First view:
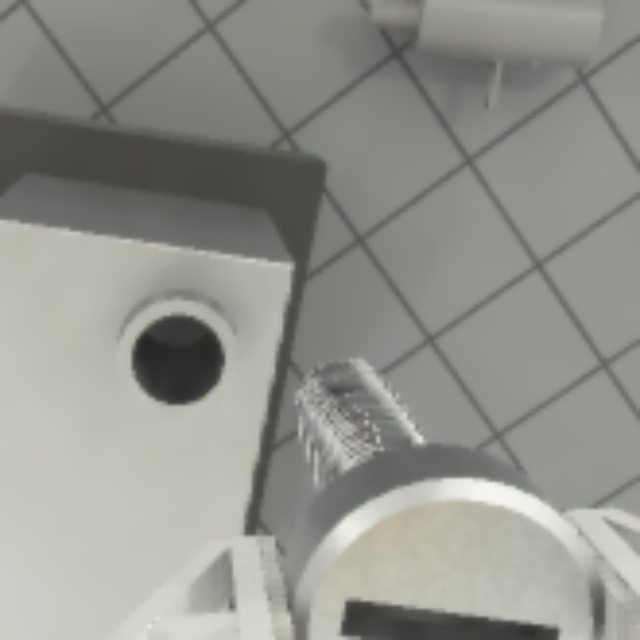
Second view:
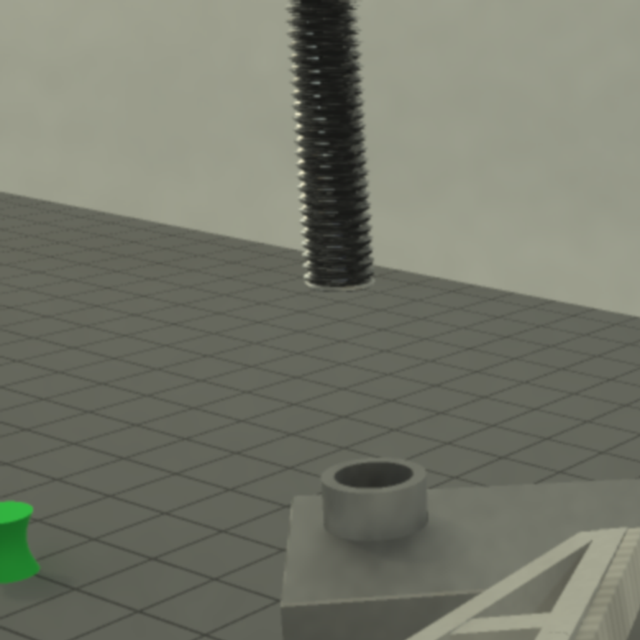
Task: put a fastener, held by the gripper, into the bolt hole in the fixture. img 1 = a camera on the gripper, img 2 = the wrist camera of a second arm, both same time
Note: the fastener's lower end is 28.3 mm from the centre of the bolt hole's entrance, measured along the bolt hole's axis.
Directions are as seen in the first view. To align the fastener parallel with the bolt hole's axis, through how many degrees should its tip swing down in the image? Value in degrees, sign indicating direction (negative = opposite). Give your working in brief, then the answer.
Tip at (343, 405)
50 mm back along its center line: (413, 555)
If it were straight, that would be at (413, 556)
The difference has a component of 1.7 px up in the image
At about 11.16 px/mm, that's 1.7 / 11.16 = 0.2 mm
Its back end leans asin(0.2 / 50) = 0° that way
=> 0
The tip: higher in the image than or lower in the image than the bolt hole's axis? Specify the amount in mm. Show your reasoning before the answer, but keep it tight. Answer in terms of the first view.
Tip at (343, 405), bolt hole at (177, 360)
Gap along the axis ≈ 28.3 mm
Pushed straight in, it lands at (319, 353)
Its miss has a component of 8.4 px up in the image
Scale that way ≈ 7.07 px/mm
Offset = 8.4 / 7.07 = 1.2 mm
=> Higher, 1.2 mm
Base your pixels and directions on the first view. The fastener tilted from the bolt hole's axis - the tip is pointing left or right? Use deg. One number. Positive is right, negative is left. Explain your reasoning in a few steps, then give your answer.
Tip at (343, 405)
50 mm back along its center line: (413, 555)
If it were straight, that would be at (413, 556)
The difference has a component of 0.1 px left
At about 12.09 px/mm, that's 0.1 / 12.09 = 0.0 mm
Its back end leans asin(0.0 / 50) = 0° that way
=> 0
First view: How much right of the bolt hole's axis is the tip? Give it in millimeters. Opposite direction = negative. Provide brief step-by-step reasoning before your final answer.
Tip at (343, 405), bolt hole at (177, 360)
Gap along the axis ≈ 28.3 mm
Pushed straight in, it lands at (319, 353)
Its miss has a component of 141.5 px right
Scale that way ≈ 7.26 px/mm
Offset = 141.5 / 7.26 = 19.5 mm
=> 19.5
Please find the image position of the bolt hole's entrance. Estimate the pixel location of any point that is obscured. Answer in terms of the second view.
(374, 474)
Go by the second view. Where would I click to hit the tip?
(340, 285)
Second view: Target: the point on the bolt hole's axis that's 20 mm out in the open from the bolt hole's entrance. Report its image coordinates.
(367, 361)
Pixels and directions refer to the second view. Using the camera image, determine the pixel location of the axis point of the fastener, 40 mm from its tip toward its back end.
(325, 46)
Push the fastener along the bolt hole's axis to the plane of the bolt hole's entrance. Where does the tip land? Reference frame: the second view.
(349, 439)
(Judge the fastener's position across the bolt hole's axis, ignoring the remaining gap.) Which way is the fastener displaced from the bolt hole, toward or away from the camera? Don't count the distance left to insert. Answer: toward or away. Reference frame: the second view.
away
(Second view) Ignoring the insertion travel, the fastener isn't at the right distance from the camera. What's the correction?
Bring it closer to the camera.
